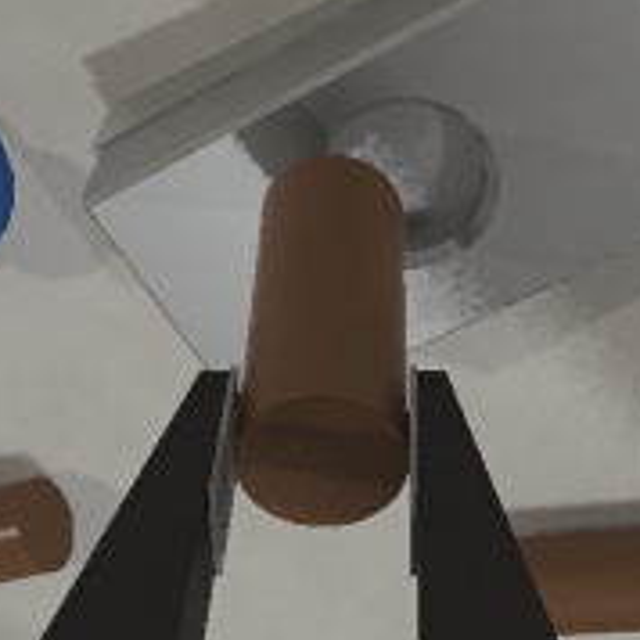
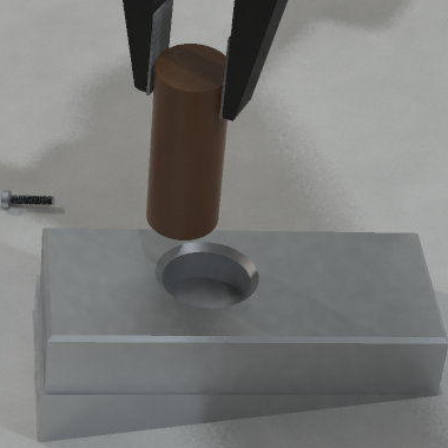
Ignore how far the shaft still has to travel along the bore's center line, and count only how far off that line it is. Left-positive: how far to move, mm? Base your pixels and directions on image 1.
-10.3 mm
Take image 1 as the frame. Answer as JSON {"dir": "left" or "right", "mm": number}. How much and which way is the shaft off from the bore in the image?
{"dir": "left", "mm": 10.3}
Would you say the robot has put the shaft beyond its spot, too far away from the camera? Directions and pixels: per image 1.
No
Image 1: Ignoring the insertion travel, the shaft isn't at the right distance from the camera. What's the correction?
Move it farther from the camera.
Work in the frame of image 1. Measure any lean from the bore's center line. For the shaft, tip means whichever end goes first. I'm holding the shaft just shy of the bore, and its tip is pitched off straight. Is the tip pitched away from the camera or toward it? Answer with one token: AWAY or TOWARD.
TOWARD
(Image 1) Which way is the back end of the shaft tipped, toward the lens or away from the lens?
Away from the lens
